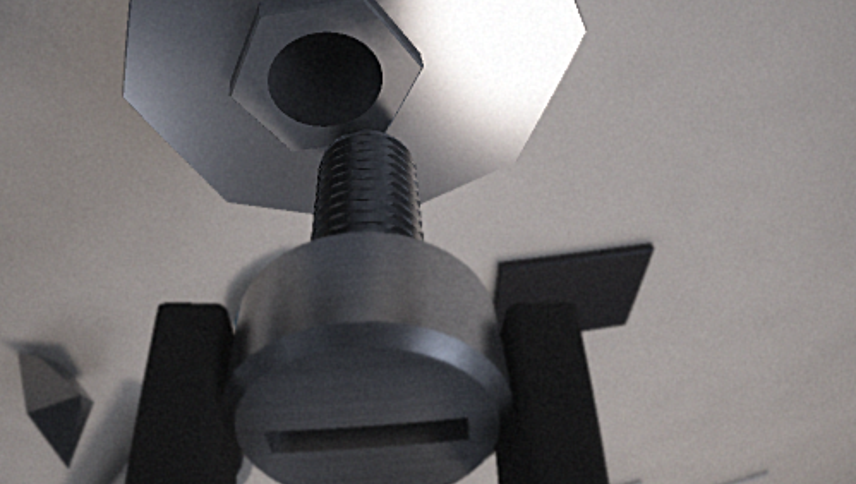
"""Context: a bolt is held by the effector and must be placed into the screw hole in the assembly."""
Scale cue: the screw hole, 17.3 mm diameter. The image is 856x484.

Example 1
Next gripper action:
Tilt the bolt's rear end 4° to the right and 11° away from the viewer, pivoting on its tip. Shift the bolt 5.0 mm to the left and 15.6 mm toward the viewer. Then guide it straight in.
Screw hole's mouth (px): (325, 81)
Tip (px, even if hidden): (367, 170)
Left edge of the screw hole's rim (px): (268, 87)
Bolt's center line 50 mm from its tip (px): (367, 424)
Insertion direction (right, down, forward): [-0.08, -0.71, 0.70]
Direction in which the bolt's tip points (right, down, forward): [0.00, -0.58, 0.82]
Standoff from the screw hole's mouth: 3.5 mm
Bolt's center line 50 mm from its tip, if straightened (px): (403, 464)
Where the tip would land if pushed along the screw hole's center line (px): (365, 156)
